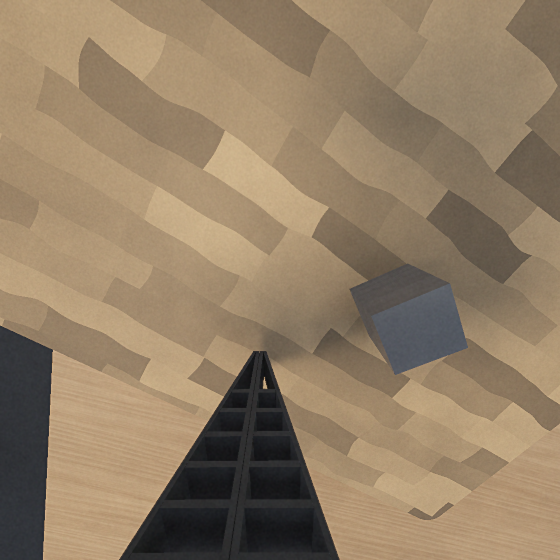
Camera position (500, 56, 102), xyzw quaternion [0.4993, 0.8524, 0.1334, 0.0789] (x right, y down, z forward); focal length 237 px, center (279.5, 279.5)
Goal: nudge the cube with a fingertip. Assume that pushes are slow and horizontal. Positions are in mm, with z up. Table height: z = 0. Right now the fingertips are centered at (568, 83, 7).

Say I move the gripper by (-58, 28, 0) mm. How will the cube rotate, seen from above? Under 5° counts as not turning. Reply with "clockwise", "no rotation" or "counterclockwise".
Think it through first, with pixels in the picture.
The push goes from (260, 363) to (382, 290).
In the picture, it goes mostly right.
The center of mass is at (401, 315). Projected to the push's height, it's at (394, 308).
The push's line passes above the center of mass.
Pushing right, above the center of mass, turns it clockwise.
Answer: clockwise
